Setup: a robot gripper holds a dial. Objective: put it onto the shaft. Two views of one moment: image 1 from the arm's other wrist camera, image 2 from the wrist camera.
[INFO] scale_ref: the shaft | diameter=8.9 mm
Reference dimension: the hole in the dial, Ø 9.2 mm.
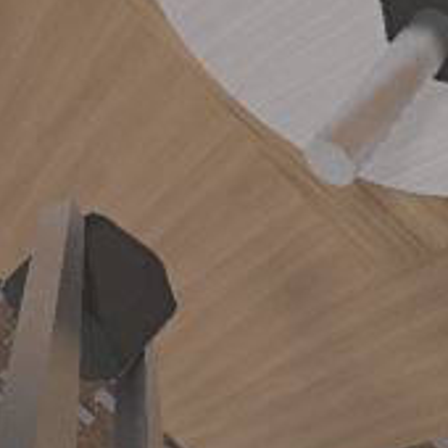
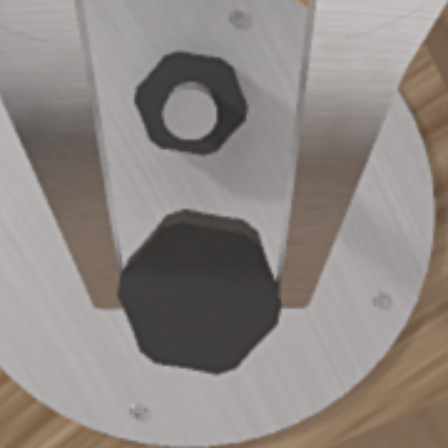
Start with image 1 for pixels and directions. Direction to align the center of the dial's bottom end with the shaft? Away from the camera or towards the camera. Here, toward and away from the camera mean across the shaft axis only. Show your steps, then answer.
Leading end at (119, 266), shaft at (329, 163)
Gap along the axis ≈ 27.2 mm
Pushed straight on, it lands at (217, 157)
Its miss has a component of 68.9 px away from the camera
Scale that way ≈ 3.62 px/mm
Offset = 68.9 / 3.62 = 19.0 mm
Final answer: towards
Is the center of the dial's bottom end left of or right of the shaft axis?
left
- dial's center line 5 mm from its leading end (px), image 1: (99, 287)
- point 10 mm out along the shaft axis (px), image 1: (295, 205)
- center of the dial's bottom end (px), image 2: (201, 279)
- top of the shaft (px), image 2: (190, 114)
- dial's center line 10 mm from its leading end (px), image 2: (200, 292)
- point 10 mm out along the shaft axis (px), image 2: (189, 118)
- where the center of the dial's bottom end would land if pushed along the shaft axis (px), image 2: (201, 247)
